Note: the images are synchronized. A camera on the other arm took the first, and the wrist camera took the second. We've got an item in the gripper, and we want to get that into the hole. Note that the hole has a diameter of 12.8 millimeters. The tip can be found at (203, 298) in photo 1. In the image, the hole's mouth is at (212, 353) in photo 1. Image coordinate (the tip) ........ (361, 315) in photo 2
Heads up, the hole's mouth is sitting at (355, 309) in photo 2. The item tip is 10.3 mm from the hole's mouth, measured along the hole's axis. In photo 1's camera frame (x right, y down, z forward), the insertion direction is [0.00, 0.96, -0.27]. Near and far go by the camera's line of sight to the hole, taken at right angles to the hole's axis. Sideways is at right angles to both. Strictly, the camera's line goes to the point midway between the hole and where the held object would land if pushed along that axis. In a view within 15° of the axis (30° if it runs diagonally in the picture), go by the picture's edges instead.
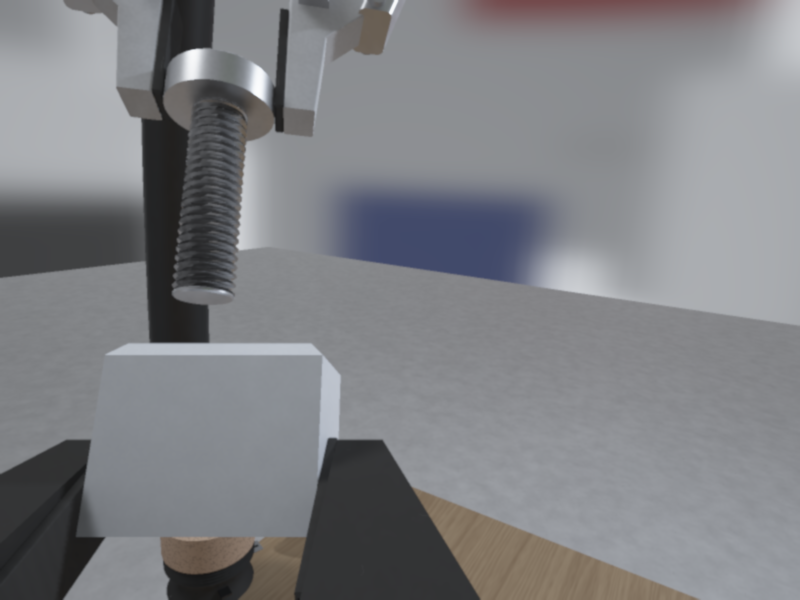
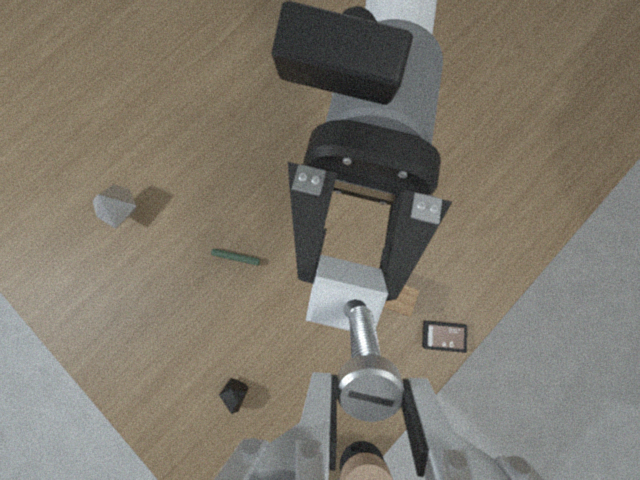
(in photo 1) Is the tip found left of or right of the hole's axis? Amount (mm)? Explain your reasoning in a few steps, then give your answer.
Tip at (203, 298), hole at (212, 353)
Gap along the axis ≈ 10.3 mm
Pushed straight in, it lands at (198, 349)
Its miss has a component of 14.3 px left
Scale that way ≈ 5.44 px/mm
Offset = 14.3 / 5.44 = 2.6 mm
=> Left, 2.6 mm
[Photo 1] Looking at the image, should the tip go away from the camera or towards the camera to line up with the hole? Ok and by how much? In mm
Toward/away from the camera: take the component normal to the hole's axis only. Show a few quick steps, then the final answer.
Photo 1: tip at (203, 298), hole at (212, 353)
Photo 2: tip at (361, 315), hole at (355, 309)
Let g be the gap along the axis, d the offset away from photo 1's camera, and s the offset to the right in photo 1
s ≈ -2.6 mm
In photo 1 it looks 10.6 mm out along the axis: 0.99 g - 0.16 d = 10.6
In photo 2 it looks 3.0 mm out along the axis: 0.54 g + 0.84 d + 0.04 s = 3.0
Solving: g = 10.2 mm, d = -2.9 mm
=> Away, 2.9 mm
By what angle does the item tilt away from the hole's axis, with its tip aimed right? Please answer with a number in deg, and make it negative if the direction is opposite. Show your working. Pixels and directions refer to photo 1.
Tip at (203, 298)
30 mm back along its center line: (216, 161)
If it were straight, that would be at (218, 163)
The difference has a component of 2.3 px left
At about 5.04 px/mm, that's 2.3 / 5.04 = 0.5 mm
Its back end leans asin(0.5 / 30) = 1° that way, so its tip points right
=> 1
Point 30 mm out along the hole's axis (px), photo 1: (225, 215)
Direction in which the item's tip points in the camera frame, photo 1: [0.01, 0.97, -0.25]
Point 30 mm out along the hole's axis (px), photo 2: (358, 348)
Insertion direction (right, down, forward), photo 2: [0.07, -0.34, 0.94]
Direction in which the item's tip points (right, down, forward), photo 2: [0.06, -0.32, 0.95]
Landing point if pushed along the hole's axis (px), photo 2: (359, 304)
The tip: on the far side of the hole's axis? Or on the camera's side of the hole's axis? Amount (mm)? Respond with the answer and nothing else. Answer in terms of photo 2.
Camera's side, 3.1 mm
